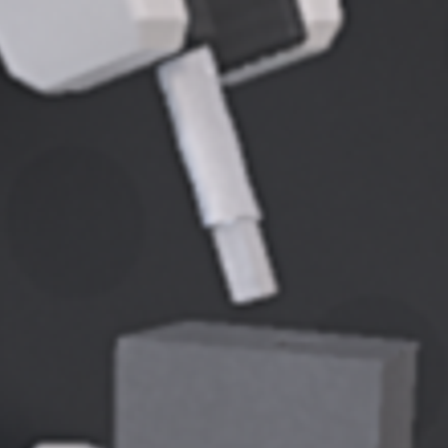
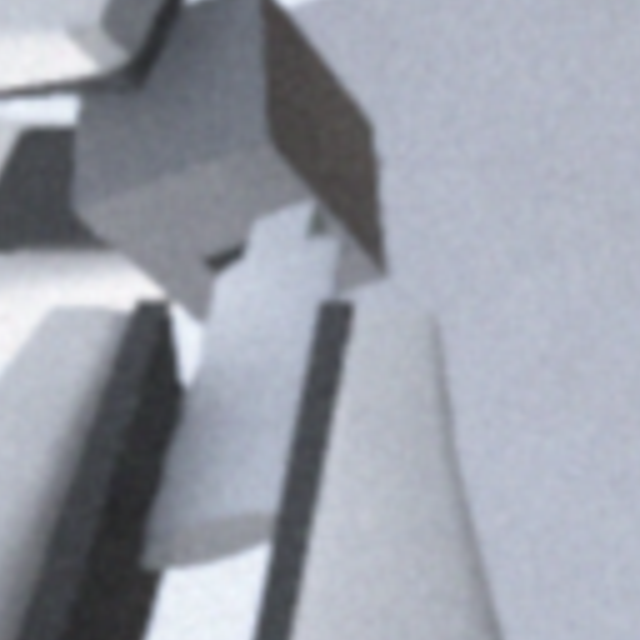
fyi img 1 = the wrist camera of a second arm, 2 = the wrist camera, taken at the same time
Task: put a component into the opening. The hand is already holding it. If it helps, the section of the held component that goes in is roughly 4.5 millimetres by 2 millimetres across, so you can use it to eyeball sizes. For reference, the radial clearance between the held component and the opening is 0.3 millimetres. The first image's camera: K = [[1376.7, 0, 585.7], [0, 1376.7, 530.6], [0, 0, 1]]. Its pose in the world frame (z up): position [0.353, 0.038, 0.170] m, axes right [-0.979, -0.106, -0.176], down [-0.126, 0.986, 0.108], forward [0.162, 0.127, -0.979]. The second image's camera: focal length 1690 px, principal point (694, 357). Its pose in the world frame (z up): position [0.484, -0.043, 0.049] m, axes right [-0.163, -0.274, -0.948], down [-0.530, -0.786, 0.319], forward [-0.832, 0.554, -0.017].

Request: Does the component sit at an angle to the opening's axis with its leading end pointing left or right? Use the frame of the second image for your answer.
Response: right
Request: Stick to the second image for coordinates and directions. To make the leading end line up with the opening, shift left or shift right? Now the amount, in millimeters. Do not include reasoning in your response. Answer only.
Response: 3.4 mm left
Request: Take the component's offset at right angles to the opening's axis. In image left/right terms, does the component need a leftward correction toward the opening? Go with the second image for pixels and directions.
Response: Yes
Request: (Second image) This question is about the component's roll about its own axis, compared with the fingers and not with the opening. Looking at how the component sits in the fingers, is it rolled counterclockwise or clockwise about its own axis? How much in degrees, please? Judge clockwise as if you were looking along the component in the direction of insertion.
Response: 23.6 deg counterclockwise
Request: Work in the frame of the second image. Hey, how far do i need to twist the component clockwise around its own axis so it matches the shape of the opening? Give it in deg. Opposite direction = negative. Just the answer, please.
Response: -0.3
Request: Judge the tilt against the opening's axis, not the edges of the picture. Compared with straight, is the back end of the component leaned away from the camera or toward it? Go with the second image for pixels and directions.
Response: Toward the camera
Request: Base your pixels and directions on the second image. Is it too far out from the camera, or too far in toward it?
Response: Too far in toward the camera, 7.0 mm.
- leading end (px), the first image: (256, 297)
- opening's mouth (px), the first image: (294, 342)
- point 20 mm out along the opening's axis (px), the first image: (305, 49)
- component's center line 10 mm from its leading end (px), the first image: (216, 165)
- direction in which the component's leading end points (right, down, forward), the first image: [0.25, 0.94, 0.21]
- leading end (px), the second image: (291, 220)
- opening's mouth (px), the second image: (244, 257)
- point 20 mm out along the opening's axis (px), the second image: (252, 495)
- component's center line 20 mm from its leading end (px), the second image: (248, 402)
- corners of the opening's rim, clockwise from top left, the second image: (202, 259), (266, 236), (284, 256), (222, 278)
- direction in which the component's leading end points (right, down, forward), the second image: [-0.06, -0.61, 0.79]
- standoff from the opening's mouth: 2.4 mm
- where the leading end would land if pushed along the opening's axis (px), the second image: (290, 194)
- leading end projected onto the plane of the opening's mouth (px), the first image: (255, 329)
